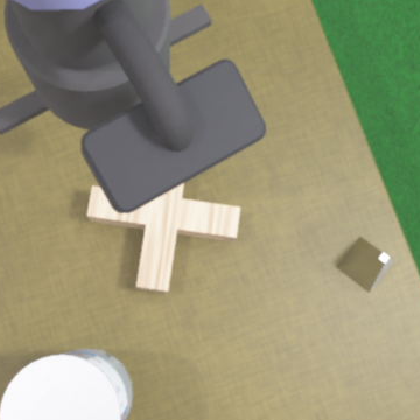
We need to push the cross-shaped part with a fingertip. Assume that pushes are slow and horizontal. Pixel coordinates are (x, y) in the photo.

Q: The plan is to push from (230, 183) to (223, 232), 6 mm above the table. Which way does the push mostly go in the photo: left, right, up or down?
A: down

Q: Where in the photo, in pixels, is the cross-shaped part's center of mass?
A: (164, 214)

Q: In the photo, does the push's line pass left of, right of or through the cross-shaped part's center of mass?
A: Right of it

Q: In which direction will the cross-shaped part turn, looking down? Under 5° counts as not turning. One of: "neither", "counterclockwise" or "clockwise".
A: clockwise
